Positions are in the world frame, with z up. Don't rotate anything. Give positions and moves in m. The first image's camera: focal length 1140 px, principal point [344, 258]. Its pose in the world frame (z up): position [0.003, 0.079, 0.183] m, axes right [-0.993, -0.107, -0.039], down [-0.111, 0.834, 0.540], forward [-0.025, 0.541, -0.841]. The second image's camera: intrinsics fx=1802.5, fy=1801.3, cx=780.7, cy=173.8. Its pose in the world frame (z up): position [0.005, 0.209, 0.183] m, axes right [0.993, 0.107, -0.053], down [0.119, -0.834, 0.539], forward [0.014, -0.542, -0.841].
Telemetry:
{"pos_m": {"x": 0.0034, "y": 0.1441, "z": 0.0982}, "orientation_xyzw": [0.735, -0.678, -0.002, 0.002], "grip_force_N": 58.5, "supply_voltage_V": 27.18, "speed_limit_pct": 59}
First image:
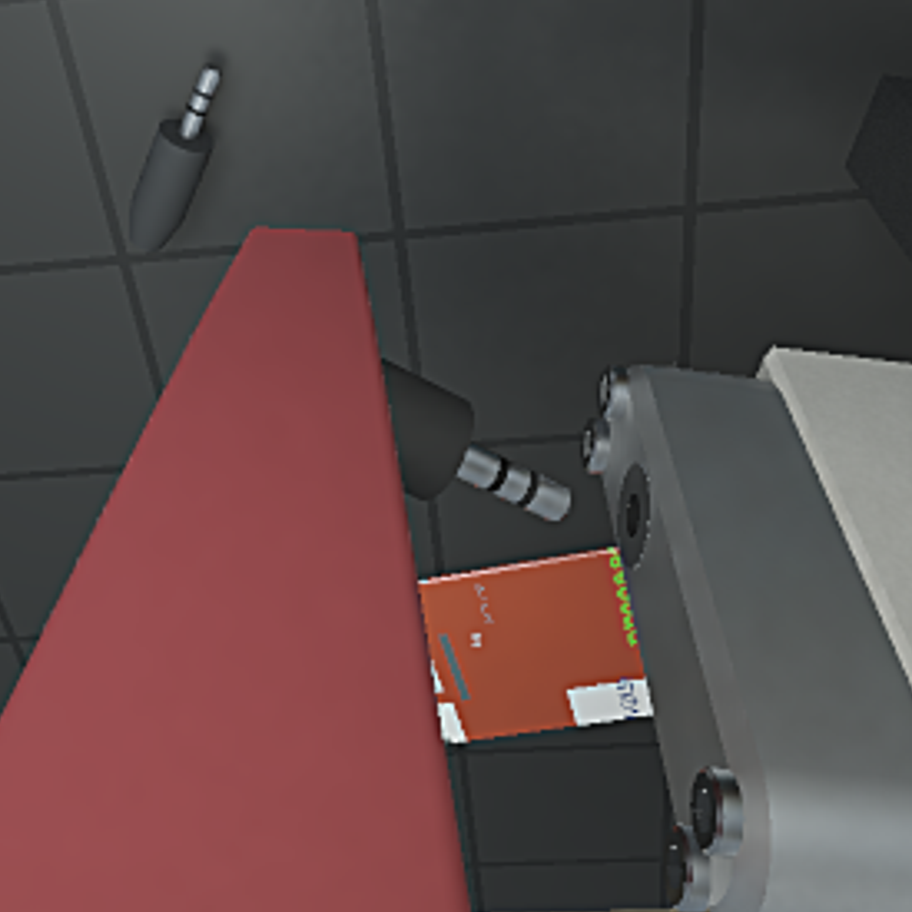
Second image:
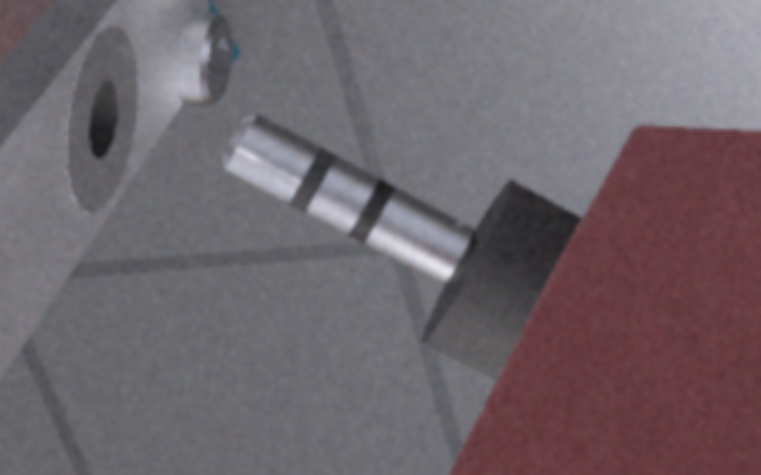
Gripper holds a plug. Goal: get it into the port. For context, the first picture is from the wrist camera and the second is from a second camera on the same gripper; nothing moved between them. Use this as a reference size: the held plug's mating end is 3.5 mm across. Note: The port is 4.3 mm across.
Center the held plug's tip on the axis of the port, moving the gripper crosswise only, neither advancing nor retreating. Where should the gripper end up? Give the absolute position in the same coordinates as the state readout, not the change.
{"x": 0.0034, "y": 0.1442, "z": 0.0982}

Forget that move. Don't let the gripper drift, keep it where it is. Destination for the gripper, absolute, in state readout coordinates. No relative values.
{"x": 0.0034, "y": 0.1441, "z": 0.0982}
